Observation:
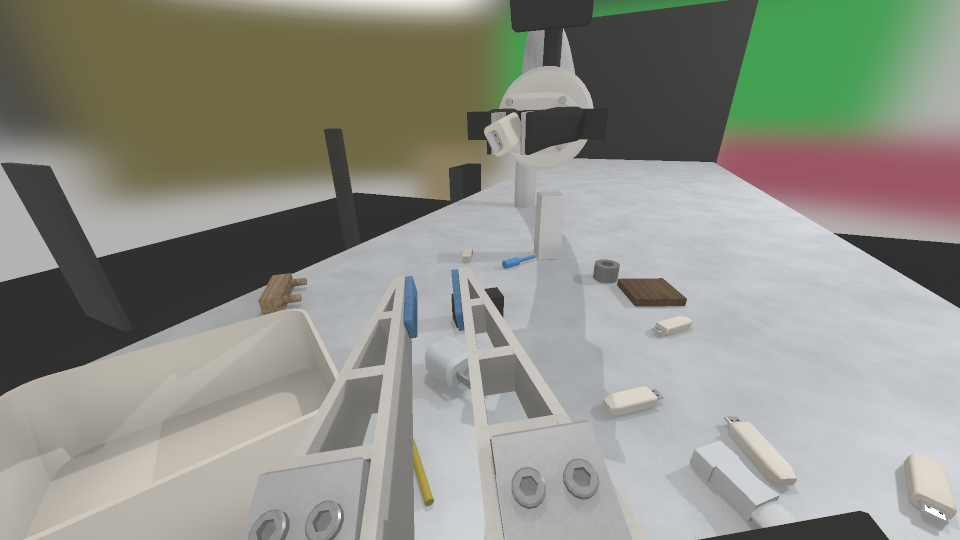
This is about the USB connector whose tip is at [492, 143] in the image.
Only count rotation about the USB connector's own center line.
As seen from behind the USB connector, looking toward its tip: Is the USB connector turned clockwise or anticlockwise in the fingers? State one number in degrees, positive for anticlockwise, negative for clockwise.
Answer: -26
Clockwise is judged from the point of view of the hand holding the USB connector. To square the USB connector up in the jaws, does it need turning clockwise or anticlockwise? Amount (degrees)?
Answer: anticlockwise, 26 deg
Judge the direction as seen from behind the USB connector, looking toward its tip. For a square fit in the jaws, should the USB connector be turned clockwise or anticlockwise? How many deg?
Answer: anticlockwise, 26 deg
